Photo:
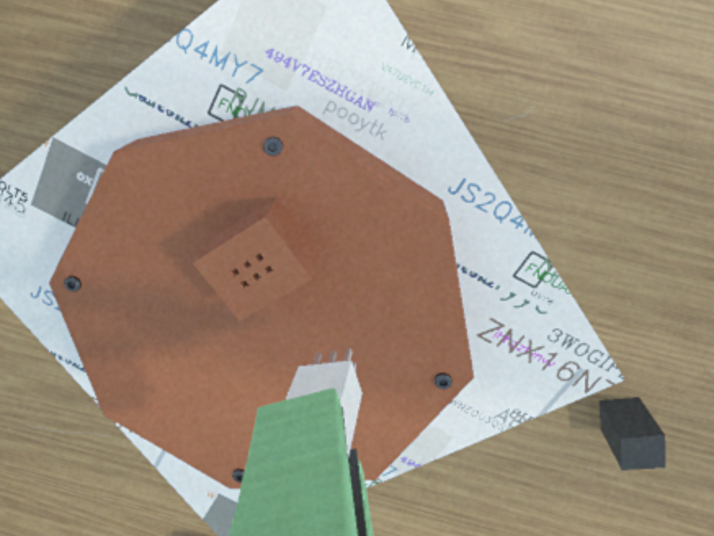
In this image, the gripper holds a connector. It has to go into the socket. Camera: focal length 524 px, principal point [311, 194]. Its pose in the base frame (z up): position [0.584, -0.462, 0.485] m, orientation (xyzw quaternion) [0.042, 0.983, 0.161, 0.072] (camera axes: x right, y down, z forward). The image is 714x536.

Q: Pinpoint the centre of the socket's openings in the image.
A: [251, 271]
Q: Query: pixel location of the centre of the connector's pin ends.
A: [336, 359]
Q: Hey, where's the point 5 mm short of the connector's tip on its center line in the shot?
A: [331, 373]
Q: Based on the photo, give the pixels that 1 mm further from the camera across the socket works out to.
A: 3.9
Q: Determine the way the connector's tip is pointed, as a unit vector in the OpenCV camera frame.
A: [0.23, -0.32, 0.92]
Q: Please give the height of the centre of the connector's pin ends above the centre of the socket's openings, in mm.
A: 7
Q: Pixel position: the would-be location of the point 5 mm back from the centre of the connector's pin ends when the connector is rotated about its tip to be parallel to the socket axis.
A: [334, 373]
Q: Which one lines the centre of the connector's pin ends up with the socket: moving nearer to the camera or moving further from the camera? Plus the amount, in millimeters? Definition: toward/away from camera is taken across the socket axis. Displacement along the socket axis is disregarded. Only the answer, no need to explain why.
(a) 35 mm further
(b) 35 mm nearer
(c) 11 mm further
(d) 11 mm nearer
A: d
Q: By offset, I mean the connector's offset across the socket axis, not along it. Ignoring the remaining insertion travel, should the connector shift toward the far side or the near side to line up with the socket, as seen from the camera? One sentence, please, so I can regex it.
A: It should shift toward the near side.
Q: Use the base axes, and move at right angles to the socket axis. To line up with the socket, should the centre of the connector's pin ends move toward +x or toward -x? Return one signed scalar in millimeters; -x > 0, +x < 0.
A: -18
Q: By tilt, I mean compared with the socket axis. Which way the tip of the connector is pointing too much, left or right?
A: It points too much to the right.
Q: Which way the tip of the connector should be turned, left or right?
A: It should be turned to the left.
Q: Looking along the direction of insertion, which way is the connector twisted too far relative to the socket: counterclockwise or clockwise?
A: clockwise
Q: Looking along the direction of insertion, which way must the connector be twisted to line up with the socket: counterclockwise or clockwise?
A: counterclockwise
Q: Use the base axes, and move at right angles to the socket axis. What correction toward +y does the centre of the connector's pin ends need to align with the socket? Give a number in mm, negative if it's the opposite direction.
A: -18
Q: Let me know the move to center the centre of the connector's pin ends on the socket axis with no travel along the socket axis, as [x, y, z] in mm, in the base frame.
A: [18.3, -18.4, 0.0]
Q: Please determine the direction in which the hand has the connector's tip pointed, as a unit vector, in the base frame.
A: [-0.10, 0.01, -0.99]
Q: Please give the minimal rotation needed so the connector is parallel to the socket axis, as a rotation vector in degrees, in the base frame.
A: [0, -6, 0]
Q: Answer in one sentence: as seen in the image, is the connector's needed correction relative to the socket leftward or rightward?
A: Its needed correction is leftward.
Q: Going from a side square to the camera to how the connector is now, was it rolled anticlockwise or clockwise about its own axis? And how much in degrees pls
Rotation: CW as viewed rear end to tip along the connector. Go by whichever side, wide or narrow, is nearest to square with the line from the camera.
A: 30.2° anticlockwise
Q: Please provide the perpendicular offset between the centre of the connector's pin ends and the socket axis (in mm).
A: 26
